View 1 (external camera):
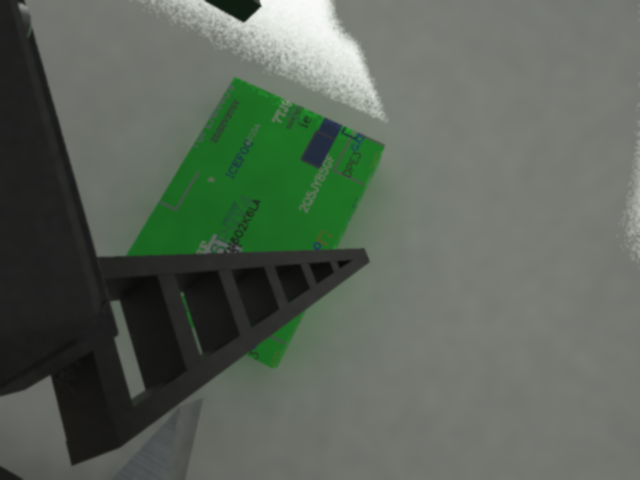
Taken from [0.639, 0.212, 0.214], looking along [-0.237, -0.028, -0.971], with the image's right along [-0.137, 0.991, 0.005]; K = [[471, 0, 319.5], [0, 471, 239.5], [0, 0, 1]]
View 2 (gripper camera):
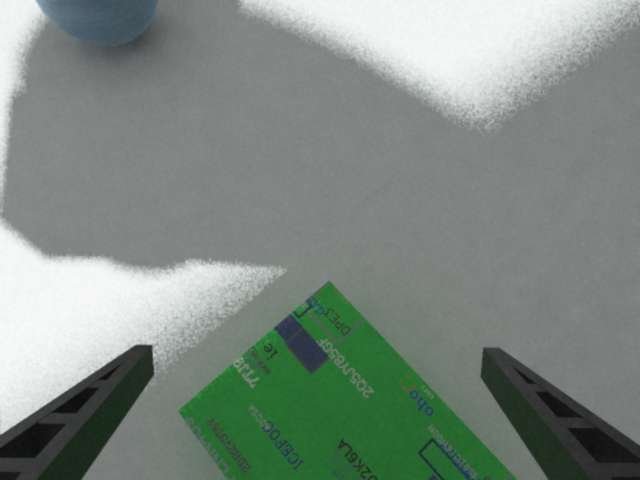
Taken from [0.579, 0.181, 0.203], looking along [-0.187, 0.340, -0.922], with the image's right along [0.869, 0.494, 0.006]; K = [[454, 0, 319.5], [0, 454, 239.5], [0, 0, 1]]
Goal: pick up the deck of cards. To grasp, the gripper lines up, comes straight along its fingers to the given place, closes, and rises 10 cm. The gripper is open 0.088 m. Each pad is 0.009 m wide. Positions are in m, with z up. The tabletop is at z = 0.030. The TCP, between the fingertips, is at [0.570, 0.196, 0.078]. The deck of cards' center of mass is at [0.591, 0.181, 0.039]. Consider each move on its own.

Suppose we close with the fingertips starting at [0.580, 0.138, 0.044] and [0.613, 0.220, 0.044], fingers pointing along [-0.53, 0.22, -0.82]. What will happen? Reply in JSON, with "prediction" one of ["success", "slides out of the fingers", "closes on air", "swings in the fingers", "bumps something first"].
{"prediction": "success"}

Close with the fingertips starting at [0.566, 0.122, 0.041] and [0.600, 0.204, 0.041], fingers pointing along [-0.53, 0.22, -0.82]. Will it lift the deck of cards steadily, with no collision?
No

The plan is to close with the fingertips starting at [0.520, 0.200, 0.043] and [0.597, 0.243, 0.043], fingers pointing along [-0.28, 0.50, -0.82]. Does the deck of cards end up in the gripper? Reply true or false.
false
